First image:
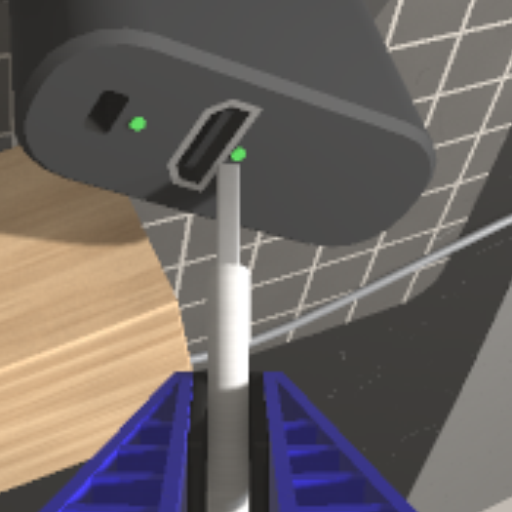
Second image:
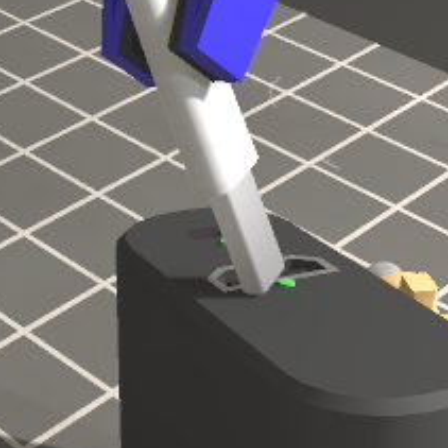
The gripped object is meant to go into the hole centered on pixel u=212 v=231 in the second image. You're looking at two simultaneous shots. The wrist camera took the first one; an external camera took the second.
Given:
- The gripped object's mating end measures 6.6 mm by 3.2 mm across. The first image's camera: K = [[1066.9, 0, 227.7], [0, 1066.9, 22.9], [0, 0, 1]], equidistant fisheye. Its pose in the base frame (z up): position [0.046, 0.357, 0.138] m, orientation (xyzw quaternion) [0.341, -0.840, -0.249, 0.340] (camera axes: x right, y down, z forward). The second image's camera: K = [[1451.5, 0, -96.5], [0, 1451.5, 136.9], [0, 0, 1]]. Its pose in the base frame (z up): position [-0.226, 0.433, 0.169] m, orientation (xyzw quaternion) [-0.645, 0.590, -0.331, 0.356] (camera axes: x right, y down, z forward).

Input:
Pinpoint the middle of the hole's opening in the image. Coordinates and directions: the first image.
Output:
[105, 112]
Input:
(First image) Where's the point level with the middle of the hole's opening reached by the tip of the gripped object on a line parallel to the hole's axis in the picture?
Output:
[226, 168]
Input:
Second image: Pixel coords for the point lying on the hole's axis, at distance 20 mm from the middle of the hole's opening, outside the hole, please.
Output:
[211, 97]
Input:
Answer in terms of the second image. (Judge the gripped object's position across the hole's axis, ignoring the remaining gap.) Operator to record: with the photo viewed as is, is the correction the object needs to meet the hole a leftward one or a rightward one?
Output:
Leftward
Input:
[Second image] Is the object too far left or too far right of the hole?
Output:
right
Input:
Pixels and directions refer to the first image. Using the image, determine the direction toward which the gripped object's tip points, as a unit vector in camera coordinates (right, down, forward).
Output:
[0.00, -0.80, 0.59]
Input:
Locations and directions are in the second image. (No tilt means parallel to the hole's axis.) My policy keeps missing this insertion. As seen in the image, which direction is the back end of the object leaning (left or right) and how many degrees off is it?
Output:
Left, 18 degrees
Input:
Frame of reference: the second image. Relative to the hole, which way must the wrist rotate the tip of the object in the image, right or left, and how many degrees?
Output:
Left, 18 degrees
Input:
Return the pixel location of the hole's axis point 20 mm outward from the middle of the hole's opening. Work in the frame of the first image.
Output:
[122, 222]
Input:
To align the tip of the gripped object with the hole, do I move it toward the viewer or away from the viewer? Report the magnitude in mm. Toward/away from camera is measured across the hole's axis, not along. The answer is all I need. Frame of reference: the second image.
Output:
20 mm away
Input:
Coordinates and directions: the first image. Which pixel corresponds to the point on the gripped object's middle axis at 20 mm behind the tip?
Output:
[228, 307]
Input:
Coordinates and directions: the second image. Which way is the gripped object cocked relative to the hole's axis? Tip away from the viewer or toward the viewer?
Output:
Away
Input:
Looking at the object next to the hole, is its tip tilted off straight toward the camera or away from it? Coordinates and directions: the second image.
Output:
Its tip is tilted off away from the camera.
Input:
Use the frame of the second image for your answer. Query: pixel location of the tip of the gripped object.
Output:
[264, 279]
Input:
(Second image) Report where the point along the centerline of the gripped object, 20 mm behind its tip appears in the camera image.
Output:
[216, 147]
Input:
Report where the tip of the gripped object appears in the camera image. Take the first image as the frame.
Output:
[228, 174]
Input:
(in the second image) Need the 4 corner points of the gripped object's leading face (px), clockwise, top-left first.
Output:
[265, 264], [287, 265], [264, 295], [242, 294]
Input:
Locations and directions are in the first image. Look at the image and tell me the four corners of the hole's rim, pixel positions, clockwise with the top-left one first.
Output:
[104, 88], [131, 96], [106, 135], [80, 127]
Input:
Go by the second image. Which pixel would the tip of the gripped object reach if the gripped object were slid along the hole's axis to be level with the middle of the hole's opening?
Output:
[264, 288]
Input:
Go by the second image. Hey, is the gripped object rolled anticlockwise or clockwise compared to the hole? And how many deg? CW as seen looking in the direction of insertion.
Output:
32 degrees anticlockwise
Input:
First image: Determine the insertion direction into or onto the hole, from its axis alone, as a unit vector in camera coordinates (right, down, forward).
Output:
[-0.19, -0.59, 0.79]
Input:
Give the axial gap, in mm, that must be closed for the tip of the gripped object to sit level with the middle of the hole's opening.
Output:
1 mm
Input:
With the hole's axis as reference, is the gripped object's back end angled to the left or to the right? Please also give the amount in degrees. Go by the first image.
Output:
12 degrees left
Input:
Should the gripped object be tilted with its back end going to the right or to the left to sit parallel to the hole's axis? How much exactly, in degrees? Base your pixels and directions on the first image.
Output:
12 degrees right
